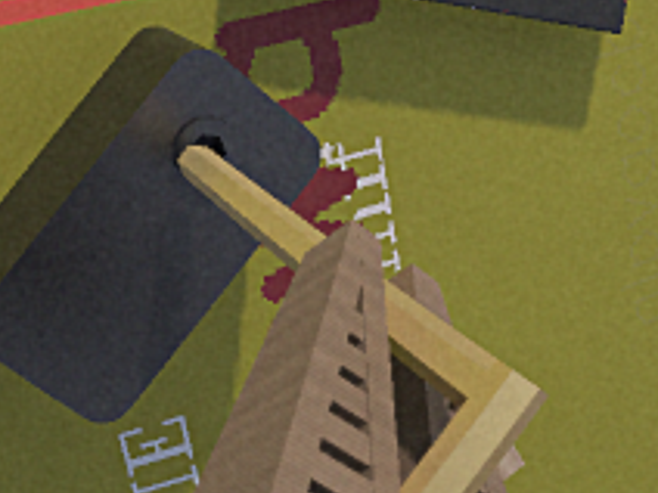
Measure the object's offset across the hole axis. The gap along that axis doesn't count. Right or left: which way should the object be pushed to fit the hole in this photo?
It should be pushed to the right.

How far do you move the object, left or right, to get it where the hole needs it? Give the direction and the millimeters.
3 mm right

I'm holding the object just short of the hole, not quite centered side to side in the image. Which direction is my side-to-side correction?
Rightward.
